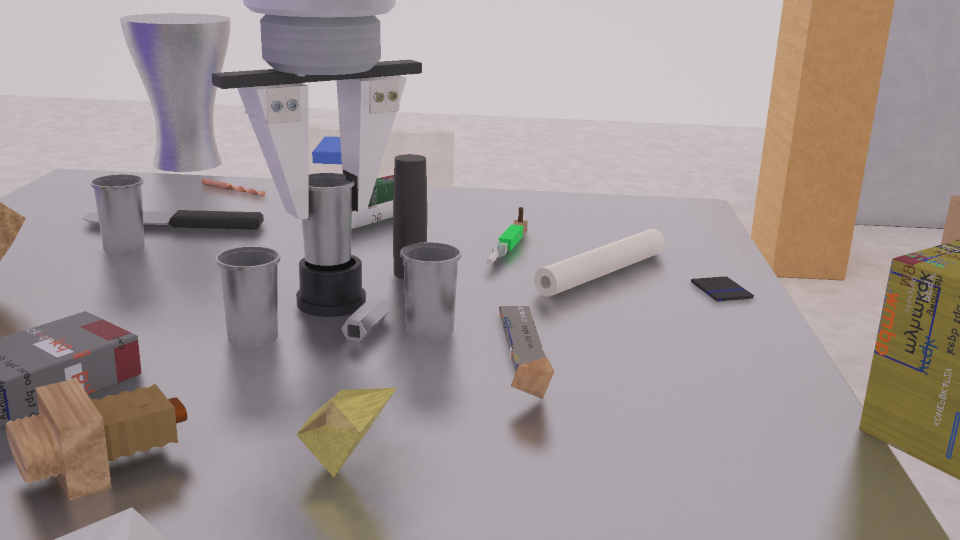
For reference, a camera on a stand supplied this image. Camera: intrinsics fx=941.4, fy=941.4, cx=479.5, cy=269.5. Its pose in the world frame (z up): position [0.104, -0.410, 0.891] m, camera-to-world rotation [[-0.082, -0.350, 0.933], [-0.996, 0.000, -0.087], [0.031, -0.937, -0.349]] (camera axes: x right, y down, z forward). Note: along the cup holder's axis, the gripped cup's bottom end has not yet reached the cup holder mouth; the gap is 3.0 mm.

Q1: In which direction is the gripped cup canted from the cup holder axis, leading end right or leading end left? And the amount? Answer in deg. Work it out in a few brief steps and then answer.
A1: Leading end at [328, 257]
30 mm back along its center line: [326, 204]
If it were straight, that would be at [326, 204]
The difference has a component of 0.3 px left
At about 1.9 px/mm, that's 0.3 / 1.9 = 0.2 mm
Its tail end leans asin(0.2 / 30) = 0° that way
Answer: 0°

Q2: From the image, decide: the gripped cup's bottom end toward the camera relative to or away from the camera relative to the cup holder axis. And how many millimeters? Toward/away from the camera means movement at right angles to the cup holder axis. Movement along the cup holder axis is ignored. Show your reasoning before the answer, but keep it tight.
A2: Leading end at [328, 257], cup holder at [330, 262]
Gap along the axis ≈ 3.0 mm
Pushed straight in, it lands at [328, 262]
Its miss has a component of 0.5 px toward the camera
Scale that way ≈ 0.62 px/mm
Offset = 0.5 / 0.62 = 0.8 mm
Answer: 0.8 mm toward

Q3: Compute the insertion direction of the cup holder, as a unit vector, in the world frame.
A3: [0.00, 0.00, -1.00]

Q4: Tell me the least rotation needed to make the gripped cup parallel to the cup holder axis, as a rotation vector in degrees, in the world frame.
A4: [0, 0, 0]

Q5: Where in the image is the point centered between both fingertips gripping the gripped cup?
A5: [327, 211]

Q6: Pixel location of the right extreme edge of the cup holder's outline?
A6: [355, 261]

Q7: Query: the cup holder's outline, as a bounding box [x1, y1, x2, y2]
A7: [304, 253, 355, 271]

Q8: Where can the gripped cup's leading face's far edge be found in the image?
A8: [327, 250]

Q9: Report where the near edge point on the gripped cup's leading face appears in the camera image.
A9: [328, 265]

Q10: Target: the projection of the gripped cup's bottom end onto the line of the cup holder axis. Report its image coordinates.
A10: [330, 257]

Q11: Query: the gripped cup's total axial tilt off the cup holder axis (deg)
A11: 0
